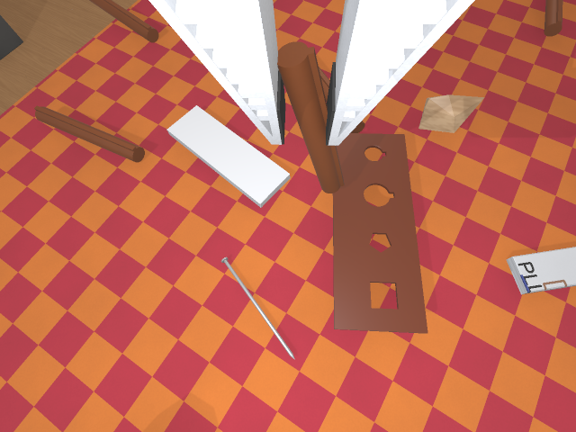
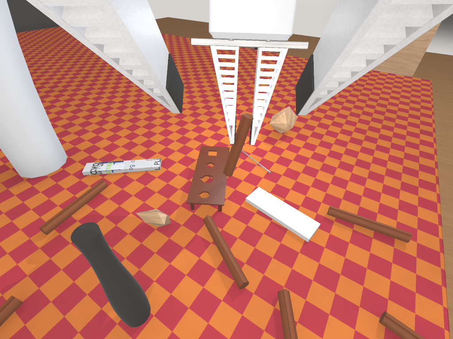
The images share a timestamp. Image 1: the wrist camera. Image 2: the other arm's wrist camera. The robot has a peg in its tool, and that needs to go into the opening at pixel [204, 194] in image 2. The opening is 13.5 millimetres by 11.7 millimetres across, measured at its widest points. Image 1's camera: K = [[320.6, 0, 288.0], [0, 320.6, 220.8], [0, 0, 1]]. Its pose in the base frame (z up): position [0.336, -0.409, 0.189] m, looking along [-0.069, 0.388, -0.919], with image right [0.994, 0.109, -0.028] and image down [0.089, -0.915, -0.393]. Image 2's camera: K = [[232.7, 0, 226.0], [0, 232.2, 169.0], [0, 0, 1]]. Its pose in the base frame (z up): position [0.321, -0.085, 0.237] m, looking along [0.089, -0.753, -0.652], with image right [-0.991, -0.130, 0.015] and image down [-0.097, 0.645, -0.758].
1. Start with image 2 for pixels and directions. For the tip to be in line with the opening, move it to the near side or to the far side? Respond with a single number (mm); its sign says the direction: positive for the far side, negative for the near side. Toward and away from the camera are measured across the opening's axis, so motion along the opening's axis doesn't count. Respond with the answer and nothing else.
-27
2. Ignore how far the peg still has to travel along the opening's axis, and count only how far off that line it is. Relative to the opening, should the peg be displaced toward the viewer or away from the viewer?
Toward the viewer
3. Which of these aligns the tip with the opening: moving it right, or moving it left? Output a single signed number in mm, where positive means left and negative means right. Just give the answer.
32
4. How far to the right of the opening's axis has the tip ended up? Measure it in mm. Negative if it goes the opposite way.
32
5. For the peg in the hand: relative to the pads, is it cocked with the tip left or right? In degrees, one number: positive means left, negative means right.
13
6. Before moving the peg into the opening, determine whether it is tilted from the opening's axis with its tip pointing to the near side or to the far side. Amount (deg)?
1 degree to the far side
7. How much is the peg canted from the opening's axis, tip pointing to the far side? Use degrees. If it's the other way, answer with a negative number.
1
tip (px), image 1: (330, 184)
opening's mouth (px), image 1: (374, 153)
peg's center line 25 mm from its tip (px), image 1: (323, 160)
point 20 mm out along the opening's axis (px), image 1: (381, 132)
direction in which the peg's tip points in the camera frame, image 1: [0.26, 0.38, 0.89]
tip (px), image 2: (228, 173)
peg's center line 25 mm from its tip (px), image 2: (233, 159)
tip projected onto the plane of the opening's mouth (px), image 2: (228, 179)
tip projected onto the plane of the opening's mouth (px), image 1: (329, 193)
